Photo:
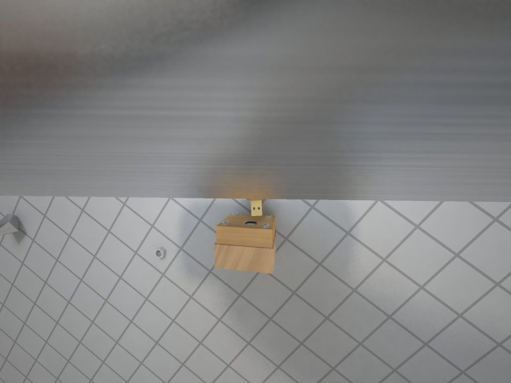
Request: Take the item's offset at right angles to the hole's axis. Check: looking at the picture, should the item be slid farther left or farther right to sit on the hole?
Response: Farther left
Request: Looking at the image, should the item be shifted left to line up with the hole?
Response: Yes
